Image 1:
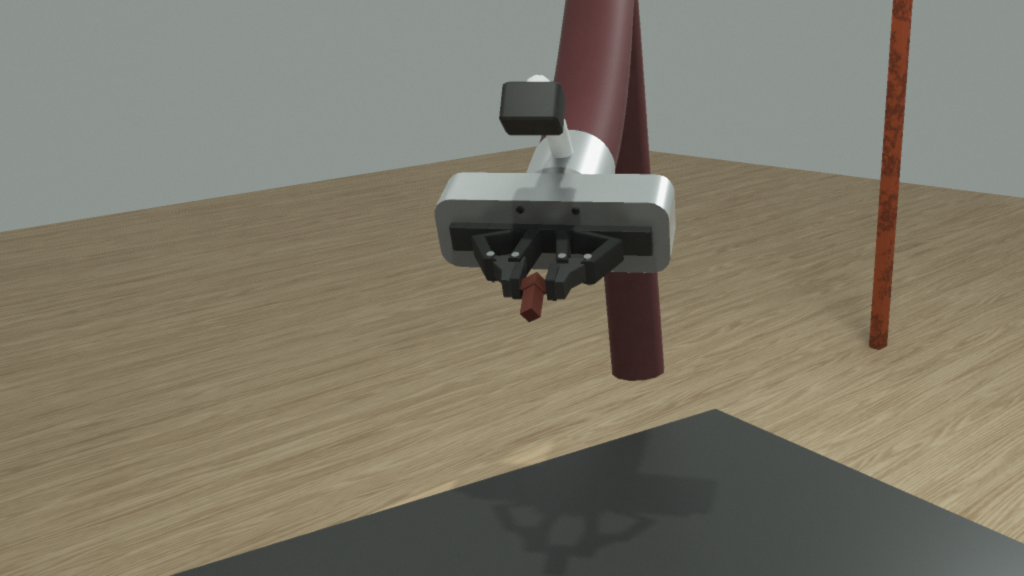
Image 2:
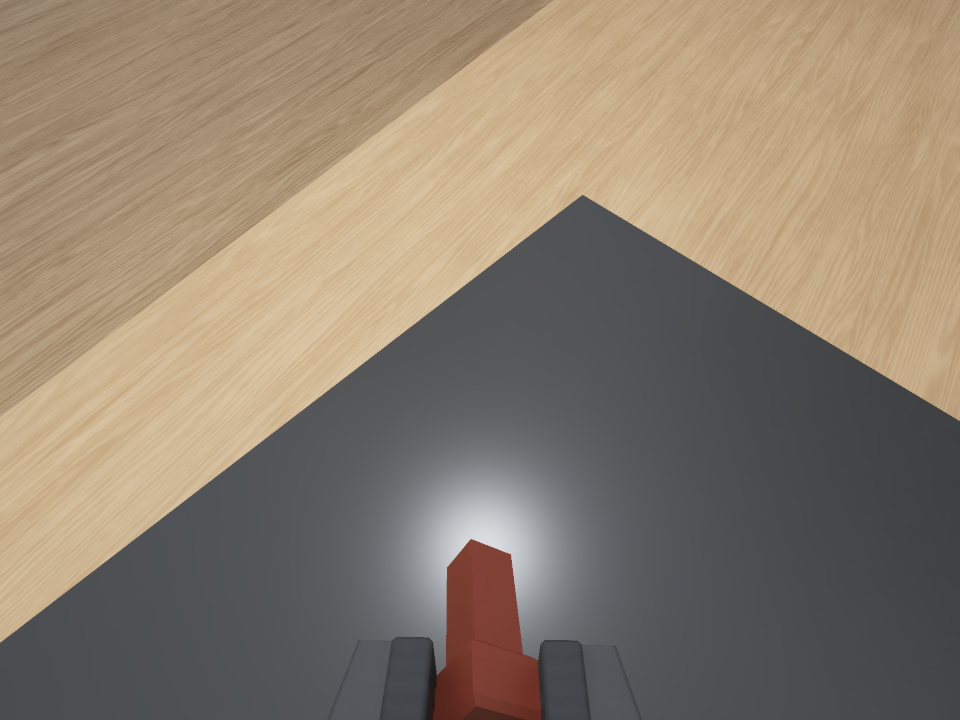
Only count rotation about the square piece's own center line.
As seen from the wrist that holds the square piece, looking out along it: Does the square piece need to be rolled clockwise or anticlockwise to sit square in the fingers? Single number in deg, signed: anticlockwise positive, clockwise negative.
31
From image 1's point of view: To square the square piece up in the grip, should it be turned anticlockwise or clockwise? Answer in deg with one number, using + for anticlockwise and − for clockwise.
-31
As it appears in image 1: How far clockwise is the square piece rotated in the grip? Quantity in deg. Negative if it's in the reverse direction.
-31
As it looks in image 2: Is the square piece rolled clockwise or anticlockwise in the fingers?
clockwise
